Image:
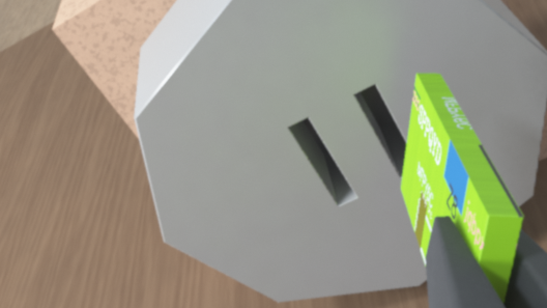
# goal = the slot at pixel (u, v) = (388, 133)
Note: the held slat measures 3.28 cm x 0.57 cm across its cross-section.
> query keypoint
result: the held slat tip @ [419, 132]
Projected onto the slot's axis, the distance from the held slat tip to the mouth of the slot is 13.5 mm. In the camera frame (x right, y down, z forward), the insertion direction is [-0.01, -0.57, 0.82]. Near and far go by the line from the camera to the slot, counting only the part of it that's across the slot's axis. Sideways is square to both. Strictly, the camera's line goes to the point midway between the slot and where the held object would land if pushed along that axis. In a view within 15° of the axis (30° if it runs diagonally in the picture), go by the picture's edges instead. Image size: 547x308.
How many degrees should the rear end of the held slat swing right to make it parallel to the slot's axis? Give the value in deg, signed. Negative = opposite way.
2

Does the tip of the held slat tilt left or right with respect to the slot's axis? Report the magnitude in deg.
Right, 2°

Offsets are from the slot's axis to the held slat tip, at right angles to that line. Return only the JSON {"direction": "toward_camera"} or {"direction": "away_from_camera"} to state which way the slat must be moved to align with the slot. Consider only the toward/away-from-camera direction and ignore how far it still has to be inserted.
{"direction": "away_from_camera"}

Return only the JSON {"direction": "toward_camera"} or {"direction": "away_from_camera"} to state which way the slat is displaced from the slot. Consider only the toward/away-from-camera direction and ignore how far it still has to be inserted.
{"direction": "toward_camera"}

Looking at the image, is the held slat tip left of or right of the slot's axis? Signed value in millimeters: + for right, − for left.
7

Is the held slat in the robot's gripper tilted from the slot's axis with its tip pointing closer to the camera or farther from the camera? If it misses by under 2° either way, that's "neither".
Farther

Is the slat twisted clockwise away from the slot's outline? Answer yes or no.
Yes

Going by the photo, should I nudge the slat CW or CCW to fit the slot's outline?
Nudge it 30° CCW.
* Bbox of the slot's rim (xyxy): [354, 84, 420, 178]
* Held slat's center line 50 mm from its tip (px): [465, 240]
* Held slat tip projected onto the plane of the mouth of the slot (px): [406, 105]
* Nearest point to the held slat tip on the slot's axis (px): [400, 161]
